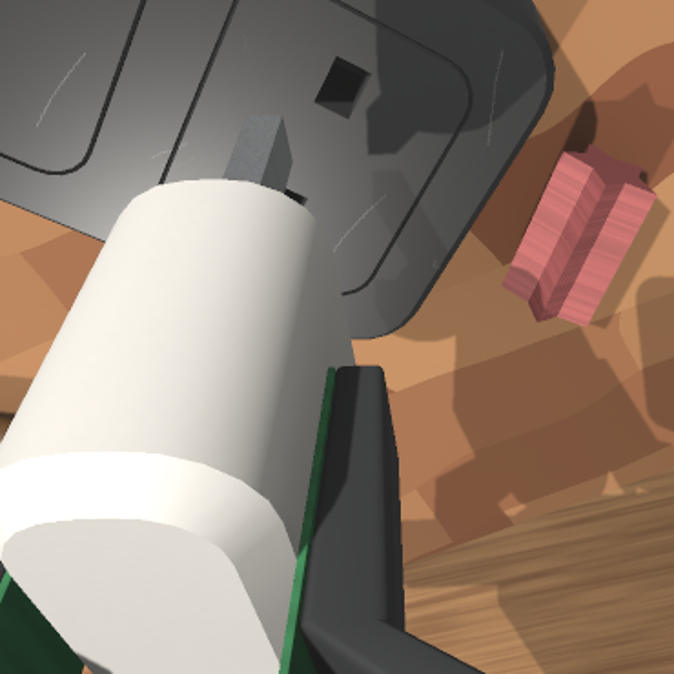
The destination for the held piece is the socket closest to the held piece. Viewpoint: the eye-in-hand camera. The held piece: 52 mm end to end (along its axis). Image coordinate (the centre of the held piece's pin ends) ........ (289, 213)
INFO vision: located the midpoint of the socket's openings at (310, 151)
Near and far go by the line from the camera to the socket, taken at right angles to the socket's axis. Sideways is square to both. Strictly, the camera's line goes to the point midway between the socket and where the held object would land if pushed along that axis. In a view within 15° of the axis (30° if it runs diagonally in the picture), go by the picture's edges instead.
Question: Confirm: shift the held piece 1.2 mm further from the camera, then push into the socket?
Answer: Not yet. Tilt the held piece's tail end 3° to the left and 9° nearer to the camera, pivoting on its tip. Roll it 32° clockwise, as seen from its tail end. Then make that move, and guide it straight in.
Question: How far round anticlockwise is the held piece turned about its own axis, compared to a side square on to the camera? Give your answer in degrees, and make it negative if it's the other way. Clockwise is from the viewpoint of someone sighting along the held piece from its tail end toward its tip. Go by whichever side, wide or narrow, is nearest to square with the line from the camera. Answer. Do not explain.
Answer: +22
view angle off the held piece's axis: 40°
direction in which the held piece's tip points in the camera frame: [-0.02, -0.64, 0.77]
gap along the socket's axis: 20.7 mm
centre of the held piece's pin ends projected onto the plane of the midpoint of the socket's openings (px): (313, 145)
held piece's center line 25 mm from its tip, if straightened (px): (244, 338)
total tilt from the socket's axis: 10°
